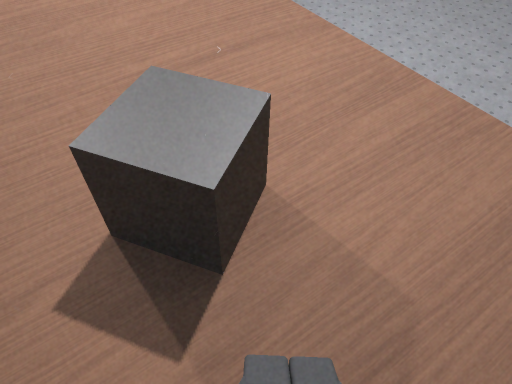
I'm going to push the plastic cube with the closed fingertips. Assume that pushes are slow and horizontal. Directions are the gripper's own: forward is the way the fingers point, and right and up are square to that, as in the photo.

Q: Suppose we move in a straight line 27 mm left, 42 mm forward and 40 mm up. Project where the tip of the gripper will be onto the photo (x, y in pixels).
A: (201, 183)

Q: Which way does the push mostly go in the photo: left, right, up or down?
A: up

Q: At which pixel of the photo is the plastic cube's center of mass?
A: (186, 168)

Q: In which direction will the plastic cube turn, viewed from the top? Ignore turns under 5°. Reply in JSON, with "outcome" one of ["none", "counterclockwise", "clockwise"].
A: {"outcome": "none"}
